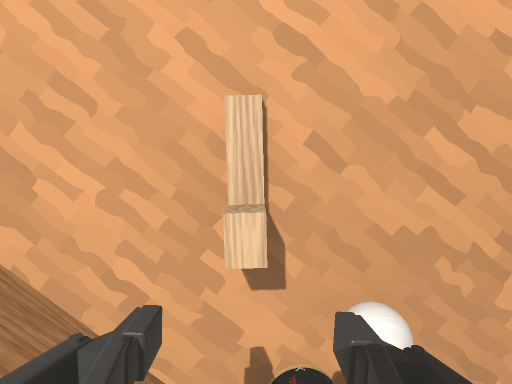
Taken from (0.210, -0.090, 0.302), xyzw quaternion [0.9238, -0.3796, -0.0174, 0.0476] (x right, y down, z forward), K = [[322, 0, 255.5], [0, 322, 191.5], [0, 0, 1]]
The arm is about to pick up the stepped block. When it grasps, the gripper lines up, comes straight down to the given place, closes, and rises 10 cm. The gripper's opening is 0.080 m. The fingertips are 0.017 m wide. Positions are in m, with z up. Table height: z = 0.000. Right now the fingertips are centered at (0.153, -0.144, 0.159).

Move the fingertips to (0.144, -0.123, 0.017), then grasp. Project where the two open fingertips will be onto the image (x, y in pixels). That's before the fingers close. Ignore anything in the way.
(184, 235) and (272, 238)

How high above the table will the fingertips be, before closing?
0.017 m

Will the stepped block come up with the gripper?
Yes

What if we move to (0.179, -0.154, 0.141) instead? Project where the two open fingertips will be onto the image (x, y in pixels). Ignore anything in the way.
(221, 285) and (375, 291)

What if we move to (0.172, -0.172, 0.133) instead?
(237, 312) and (382, 317)
